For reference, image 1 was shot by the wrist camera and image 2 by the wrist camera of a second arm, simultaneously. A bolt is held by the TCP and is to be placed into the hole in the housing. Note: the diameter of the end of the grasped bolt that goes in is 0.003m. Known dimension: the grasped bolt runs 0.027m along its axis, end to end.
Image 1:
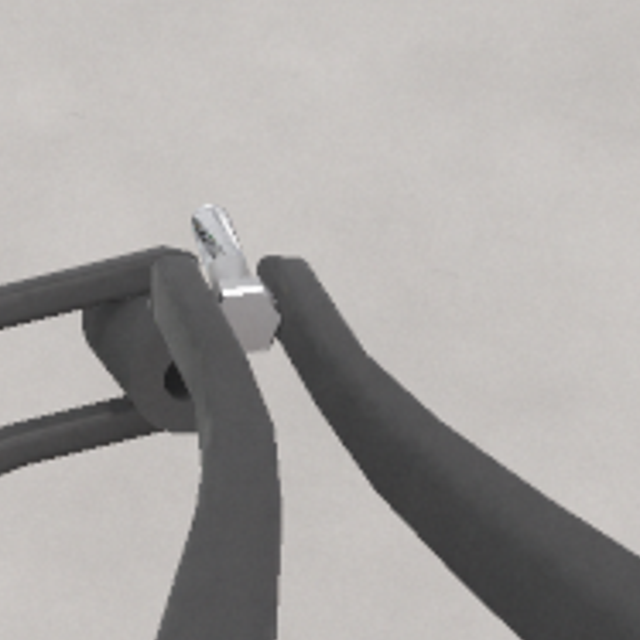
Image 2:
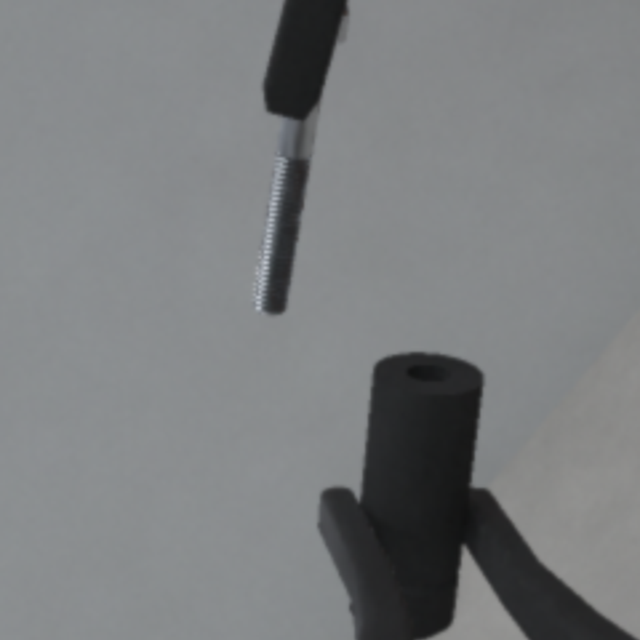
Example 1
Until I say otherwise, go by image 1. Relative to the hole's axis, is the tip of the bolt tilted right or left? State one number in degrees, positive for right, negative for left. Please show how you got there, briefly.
Tip at (210, 221)
20 mm back along its center line: (235, 294)
If it were straight, that would be at (271, 270)
The difference has a component of 34.1 px left
At about 14.45 px/mm, that's 34.1 / 14.45 = 2.4 mm
Its back end leans asin(2.4 / 20) = 7° that way, so its tip points right
So: 7

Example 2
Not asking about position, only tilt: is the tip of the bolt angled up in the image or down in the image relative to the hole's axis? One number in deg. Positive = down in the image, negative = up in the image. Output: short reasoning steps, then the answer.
Tip at (210, 221)
20 mm back along its center line: (235, 294)
If it were straight, that would be at (271, 270)
The difference has a component of 24.3 px down in the image
At about 14.13 px/mm, that's 24.3 / 14.13 = 1.7 mm
Its back end leans asin(1.7 / 20) = 5° that way, so its tip points up in the image
So: -5

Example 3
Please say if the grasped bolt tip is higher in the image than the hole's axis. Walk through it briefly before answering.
Tip at (210, 221), hole at (186, 379)
Gap along the axis ≈ 4.7 mm
Pushed straight in, it lands at (197, 211)
Its miss has a component of 168.1 px up in the image
Scale that way ≈ 12.35 px/mm
Offset = 168.1 / 12.35 = 13.6 mm
So: Yes
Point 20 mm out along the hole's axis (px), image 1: (243, 443)
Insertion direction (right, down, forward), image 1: [0.00, -0.21, 0.98]
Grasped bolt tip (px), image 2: (268, 307)
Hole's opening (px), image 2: (428, 373)
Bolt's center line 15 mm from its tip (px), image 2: (295, 143)
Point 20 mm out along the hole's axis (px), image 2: (454, 140)
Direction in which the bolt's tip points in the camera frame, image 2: [-0.05, 0.82, 0.57]
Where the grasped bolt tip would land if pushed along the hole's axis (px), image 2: (265, 359)

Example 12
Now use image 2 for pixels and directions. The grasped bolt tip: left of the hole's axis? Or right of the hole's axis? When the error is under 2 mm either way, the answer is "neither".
Left
